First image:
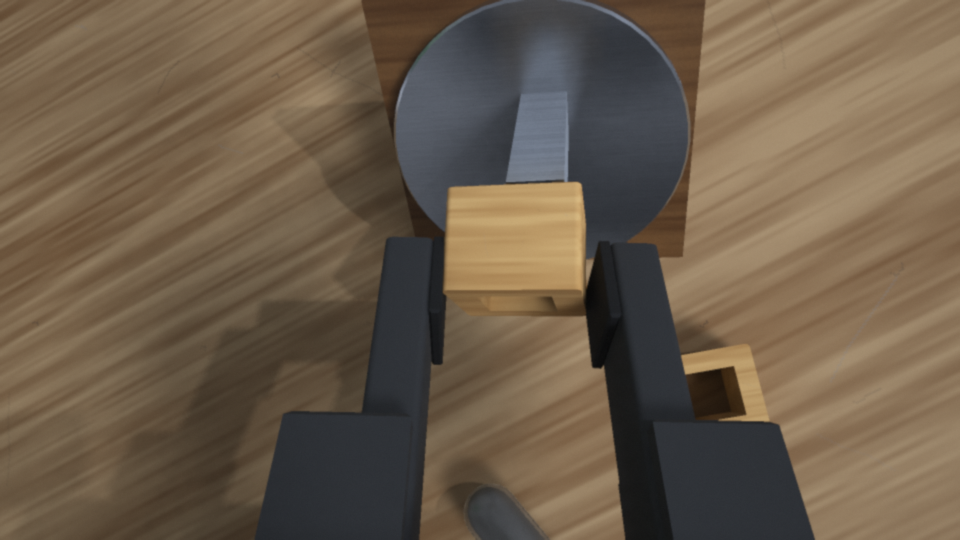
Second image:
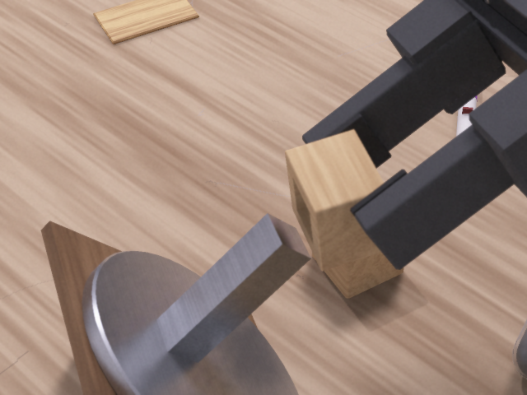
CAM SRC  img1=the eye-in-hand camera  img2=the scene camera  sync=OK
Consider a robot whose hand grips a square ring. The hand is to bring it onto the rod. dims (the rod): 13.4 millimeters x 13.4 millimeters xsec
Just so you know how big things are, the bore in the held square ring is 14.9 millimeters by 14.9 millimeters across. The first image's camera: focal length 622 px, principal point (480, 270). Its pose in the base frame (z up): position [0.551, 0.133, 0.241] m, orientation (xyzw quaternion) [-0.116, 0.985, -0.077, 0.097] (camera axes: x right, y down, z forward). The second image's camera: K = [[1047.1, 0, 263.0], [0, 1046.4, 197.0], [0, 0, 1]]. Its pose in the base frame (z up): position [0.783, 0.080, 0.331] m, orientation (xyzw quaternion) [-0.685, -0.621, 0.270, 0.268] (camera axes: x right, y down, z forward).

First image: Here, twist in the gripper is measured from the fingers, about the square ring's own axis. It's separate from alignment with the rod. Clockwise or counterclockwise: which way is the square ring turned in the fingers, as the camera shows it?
counterclockwise
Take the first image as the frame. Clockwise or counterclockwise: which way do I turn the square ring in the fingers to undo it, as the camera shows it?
clockwise
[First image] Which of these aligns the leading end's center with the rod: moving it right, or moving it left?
Right
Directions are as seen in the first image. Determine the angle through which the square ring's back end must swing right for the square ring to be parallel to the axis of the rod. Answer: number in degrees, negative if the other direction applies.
-5
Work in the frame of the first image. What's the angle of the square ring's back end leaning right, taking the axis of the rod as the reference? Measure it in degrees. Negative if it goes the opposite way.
+5
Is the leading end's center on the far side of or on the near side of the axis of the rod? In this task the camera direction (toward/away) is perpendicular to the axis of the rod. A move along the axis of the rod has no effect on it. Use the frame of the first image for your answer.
Near side
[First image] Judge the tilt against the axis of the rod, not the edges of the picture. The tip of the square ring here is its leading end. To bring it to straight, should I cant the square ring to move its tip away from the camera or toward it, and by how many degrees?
Tip away from the camera, 37°
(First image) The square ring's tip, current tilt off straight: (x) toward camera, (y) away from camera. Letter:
x
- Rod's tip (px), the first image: (536, 205)
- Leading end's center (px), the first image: (521, 207)
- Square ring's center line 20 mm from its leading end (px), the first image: (519, 298)
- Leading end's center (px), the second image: (303, 211)
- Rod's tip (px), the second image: (289, 235)
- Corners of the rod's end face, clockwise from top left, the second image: (267, 213), (296, 227), (311, 258), (282, 244)
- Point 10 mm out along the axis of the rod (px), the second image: (312, 213)
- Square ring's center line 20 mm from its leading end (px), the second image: (367, 190)
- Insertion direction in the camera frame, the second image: [-0.68, 0.66, 0.33]
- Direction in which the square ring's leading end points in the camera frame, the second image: [-0.95, 0.30, -0.13]
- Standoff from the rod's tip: 10.4 mm
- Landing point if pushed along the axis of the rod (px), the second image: (278, 234)
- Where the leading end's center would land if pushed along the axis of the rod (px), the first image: (524, 183)
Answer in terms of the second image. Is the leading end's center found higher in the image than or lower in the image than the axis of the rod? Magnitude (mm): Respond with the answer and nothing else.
Higher, 2.4 mm
